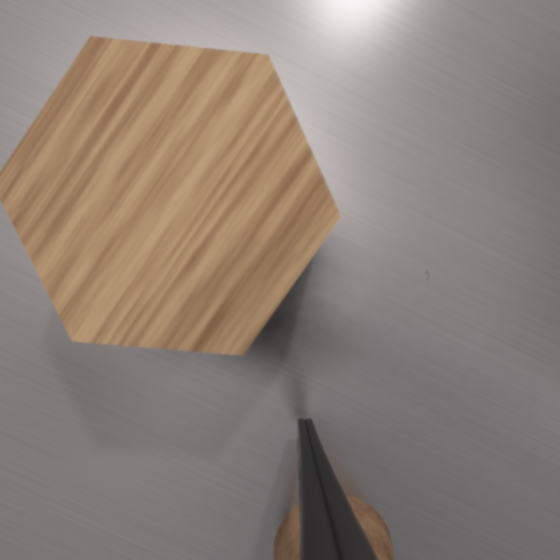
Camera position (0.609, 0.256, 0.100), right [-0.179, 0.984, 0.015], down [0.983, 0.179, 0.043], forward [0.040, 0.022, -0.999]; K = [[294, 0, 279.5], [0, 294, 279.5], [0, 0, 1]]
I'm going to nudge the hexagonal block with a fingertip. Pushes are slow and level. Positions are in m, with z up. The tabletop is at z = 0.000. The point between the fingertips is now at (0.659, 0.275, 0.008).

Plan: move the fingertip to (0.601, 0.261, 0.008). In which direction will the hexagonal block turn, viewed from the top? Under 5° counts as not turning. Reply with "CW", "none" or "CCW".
CCW

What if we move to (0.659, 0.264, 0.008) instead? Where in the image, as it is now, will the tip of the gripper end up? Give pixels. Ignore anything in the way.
(270, 426)

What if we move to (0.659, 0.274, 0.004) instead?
(302, 424)

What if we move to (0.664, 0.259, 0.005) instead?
(253, 433)
